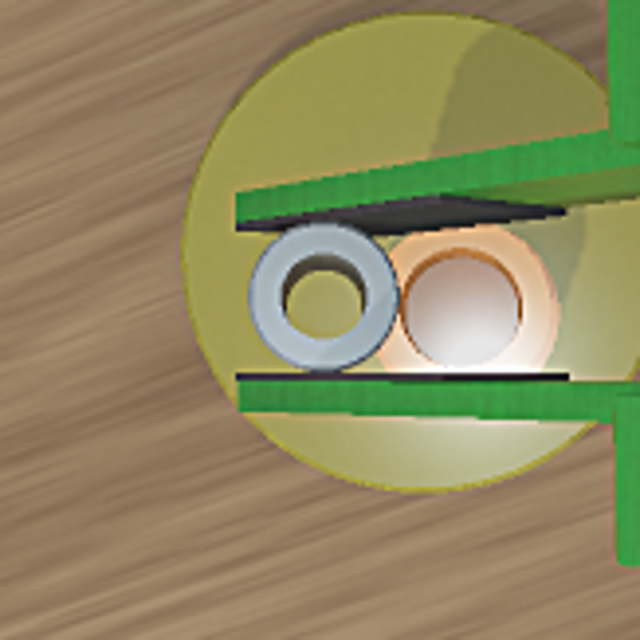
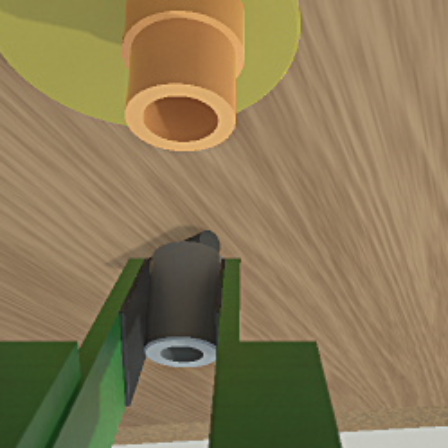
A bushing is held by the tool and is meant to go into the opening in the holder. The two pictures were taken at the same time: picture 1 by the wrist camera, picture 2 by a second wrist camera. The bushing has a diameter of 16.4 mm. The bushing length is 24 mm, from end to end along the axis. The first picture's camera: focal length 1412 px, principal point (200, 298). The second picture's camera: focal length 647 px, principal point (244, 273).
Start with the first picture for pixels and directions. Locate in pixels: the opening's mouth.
(460, 307)
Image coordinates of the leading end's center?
(324, 307)
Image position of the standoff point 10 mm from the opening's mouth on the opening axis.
(459, 304)
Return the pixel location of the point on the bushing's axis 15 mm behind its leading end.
(323, 300)
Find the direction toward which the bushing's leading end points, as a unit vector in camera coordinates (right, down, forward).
[0.09, 0.06, 0.99]
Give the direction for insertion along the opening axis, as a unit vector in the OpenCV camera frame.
[0.20, 0.05, 0.98]
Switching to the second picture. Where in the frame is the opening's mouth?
(180, 120)
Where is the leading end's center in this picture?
(187, 260)
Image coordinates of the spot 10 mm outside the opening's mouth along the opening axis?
(178, 157)
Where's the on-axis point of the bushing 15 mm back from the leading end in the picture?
(184, 318)
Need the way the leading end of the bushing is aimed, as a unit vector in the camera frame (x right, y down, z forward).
[0.01, -0.87, 0.49]
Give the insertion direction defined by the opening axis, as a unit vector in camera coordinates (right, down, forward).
[0.00, -0.92, 0.39]
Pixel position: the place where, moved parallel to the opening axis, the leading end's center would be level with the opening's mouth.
(191, 159)
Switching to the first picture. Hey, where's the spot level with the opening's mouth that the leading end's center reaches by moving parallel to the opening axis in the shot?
(345, 316)
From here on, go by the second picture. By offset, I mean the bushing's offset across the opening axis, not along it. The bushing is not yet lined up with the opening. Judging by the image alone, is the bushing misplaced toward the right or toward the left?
Toward the right
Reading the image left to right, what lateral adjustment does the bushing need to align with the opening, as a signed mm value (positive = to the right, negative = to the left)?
-3 mm
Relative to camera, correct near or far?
Near
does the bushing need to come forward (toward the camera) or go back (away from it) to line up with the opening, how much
forward, 16 mm
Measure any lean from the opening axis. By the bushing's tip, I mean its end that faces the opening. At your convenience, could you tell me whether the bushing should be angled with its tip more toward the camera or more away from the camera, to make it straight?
Toward
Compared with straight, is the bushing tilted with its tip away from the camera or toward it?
It's tilted with its tip away from the camera.
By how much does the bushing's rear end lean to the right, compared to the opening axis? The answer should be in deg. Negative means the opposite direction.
-1
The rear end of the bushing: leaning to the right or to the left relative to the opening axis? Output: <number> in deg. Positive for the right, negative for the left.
-1
